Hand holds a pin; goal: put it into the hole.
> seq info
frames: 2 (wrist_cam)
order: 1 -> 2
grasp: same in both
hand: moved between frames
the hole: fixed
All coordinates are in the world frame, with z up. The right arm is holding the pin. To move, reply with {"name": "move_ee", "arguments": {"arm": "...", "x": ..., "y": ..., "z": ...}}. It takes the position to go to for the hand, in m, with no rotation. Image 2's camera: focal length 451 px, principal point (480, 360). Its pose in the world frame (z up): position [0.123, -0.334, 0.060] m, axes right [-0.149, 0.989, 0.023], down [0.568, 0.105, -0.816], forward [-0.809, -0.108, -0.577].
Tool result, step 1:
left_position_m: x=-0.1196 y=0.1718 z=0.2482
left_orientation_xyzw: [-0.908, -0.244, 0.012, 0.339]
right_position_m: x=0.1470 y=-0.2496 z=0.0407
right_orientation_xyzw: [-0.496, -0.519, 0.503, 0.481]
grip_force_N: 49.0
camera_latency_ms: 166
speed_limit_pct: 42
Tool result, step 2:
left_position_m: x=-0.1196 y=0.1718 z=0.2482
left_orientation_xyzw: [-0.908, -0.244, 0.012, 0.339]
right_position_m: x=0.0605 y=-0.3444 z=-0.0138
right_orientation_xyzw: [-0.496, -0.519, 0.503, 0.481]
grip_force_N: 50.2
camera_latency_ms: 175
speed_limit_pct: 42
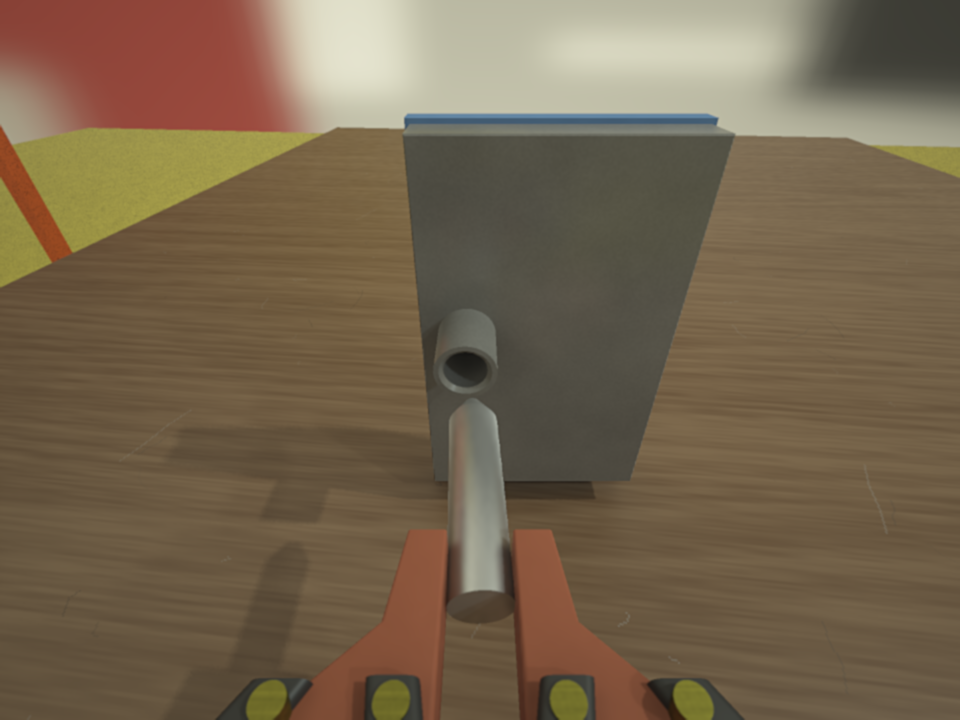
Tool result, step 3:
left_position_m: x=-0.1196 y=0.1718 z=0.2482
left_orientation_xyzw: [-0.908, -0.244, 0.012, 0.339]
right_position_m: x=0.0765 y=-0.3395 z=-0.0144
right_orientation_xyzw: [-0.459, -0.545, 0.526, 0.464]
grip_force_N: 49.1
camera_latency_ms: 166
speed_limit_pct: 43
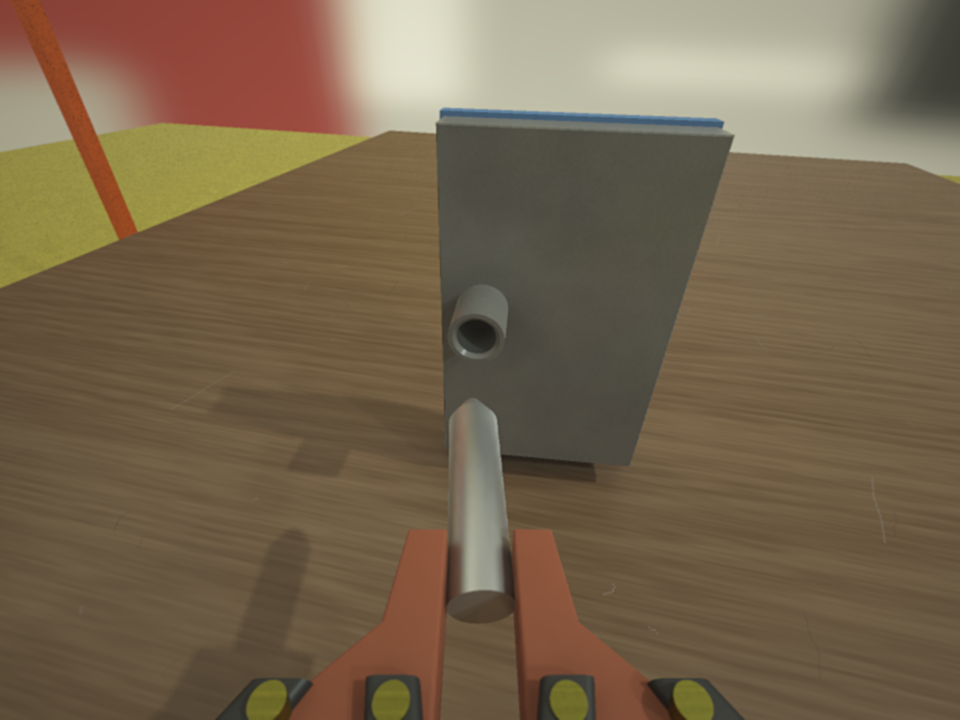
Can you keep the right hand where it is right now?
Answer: {"name": "move_ee", "arguments": {"arm": "right", "x": 0.0765, "y": -0.3395, "z": -0.0144}}
